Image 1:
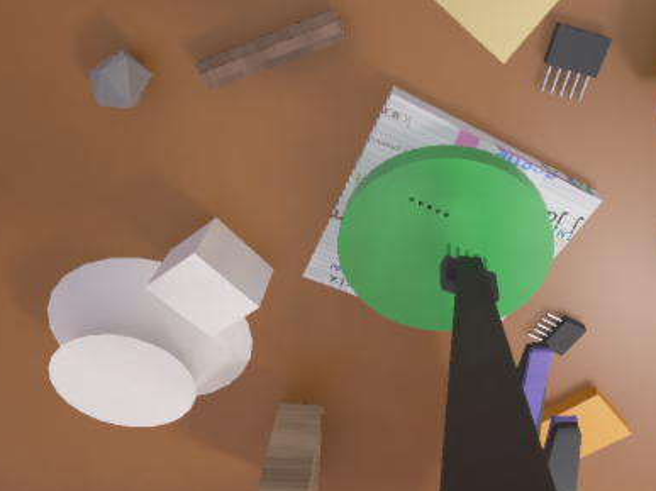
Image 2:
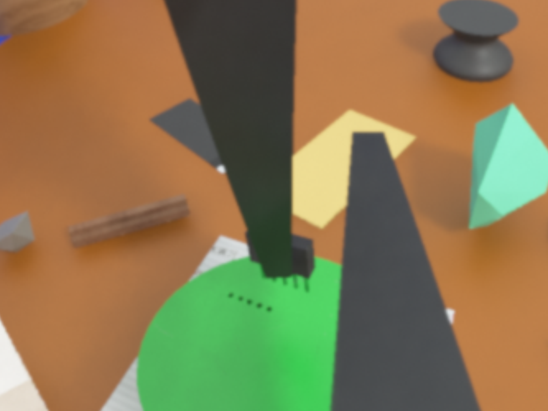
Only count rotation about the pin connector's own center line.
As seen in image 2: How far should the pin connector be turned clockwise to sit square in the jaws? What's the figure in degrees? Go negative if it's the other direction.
-24.7

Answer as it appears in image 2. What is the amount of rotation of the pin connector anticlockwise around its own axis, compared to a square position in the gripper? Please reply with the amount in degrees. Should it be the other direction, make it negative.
-24.7

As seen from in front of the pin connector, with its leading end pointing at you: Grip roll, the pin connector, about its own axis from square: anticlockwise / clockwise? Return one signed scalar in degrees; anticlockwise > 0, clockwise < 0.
24.7

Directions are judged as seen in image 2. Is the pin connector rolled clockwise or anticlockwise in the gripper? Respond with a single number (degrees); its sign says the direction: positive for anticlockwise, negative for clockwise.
-24.7
